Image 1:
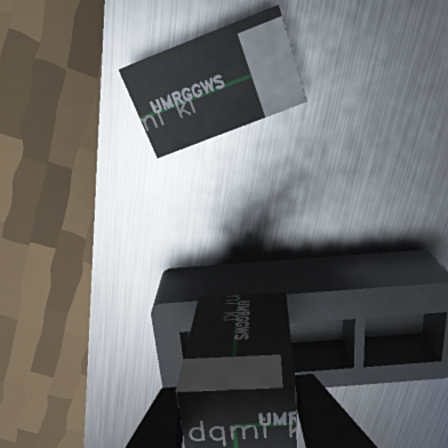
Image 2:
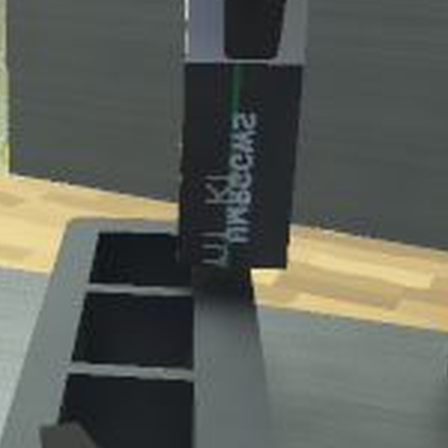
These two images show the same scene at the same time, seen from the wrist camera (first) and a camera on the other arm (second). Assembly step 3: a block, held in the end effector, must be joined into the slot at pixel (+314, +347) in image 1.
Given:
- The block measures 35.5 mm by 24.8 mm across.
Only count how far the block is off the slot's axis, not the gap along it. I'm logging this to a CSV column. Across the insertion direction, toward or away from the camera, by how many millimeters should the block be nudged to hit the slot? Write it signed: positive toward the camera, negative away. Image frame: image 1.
-24.5

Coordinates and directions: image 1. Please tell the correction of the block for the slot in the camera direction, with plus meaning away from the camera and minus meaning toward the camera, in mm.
+24.5 mm

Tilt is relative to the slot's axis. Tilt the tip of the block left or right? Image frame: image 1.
Left

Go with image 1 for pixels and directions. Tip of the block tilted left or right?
Right

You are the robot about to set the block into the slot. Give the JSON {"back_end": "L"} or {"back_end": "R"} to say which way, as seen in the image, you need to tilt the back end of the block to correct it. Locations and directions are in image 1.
{"back_end": "R"}

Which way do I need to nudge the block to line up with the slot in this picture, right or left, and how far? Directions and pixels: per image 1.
Right, 27.6 mm
